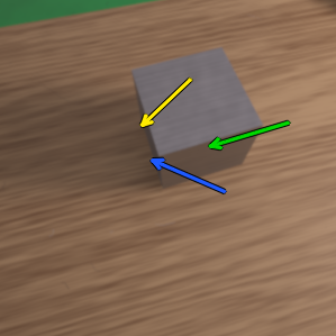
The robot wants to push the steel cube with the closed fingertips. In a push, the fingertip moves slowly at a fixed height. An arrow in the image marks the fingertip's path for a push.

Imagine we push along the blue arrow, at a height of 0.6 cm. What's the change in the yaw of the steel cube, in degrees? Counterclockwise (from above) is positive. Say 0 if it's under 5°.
-30

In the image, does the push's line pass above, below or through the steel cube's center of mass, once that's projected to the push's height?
Below it
